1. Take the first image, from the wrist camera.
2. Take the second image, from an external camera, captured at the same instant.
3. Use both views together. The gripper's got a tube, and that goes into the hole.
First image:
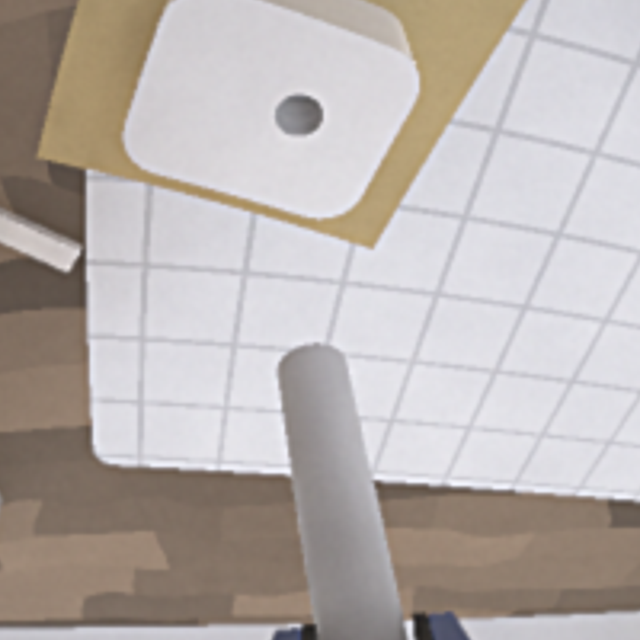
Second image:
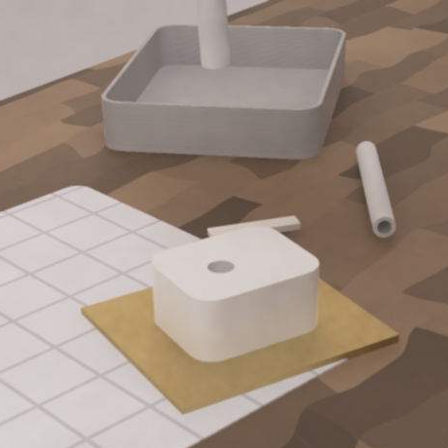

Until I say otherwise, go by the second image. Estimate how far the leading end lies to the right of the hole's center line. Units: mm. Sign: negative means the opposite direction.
0.1
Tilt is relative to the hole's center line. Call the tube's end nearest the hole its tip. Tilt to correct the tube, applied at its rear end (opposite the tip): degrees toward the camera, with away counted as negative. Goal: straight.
-4°
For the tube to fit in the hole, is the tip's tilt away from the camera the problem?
Yes
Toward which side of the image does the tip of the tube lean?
Right
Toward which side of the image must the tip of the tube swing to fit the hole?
Left
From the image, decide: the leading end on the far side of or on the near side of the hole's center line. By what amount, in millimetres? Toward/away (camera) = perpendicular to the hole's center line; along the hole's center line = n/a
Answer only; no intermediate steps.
0.1 mm to the near side
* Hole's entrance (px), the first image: [299, 115]
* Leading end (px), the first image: [312, 369]
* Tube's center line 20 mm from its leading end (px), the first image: [329, 464]
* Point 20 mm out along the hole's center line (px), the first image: [300, 155]
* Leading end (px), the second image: [216, 63]
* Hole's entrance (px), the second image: [220, 266]
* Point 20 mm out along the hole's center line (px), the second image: [219, 224]
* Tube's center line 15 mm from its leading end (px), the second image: [213, 25]
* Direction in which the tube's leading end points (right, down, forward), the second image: [0.10, 0.80, 0.59]
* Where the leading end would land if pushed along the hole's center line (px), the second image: [221, 266]
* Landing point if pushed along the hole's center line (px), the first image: [299, 115]
